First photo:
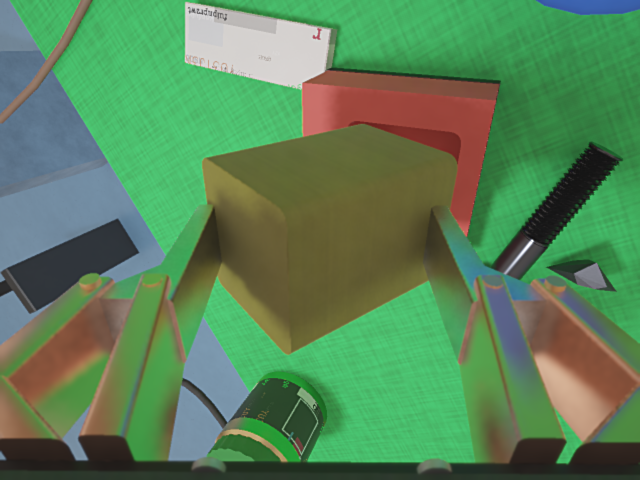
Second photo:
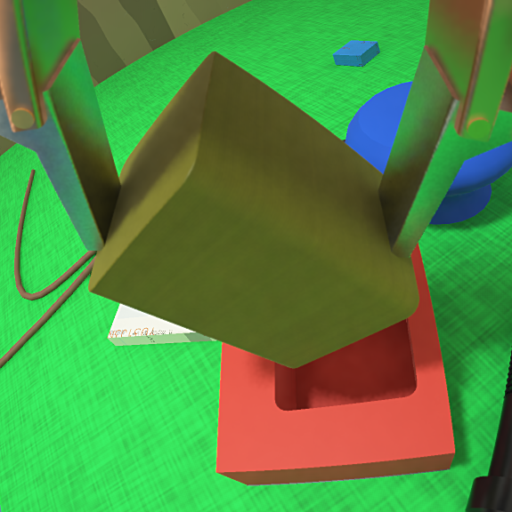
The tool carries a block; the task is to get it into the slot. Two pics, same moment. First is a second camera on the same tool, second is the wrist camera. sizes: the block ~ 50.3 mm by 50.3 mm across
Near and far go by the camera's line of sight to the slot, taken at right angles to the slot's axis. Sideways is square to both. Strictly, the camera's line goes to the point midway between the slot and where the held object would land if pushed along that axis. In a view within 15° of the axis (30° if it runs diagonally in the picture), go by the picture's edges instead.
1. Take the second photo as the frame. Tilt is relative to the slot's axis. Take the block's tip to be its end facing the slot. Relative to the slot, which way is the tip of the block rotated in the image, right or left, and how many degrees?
Right, 29.6 degrees
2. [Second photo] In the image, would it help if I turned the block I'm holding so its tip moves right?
No
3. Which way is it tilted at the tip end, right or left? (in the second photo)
right
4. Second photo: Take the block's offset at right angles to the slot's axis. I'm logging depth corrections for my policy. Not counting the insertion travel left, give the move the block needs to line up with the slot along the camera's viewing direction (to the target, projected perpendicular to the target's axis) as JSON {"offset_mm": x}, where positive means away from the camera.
{"offset_mm": -4}
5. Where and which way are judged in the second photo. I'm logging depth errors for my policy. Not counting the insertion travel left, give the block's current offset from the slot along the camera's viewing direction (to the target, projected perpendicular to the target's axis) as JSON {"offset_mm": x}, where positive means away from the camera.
{"offset_mm": 4}
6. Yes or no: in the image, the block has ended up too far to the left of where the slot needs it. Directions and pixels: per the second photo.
No
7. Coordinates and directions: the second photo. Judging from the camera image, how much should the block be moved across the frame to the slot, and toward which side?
8 mm toward the left
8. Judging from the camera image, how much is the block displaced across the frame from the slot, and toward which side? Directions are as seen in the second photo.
8 mm toward the right
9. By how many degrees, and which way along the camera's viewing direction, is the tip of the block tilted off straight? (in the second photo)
8.8° toward the camera
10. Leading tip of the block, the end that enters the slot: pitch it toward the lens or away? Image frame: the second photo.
Away
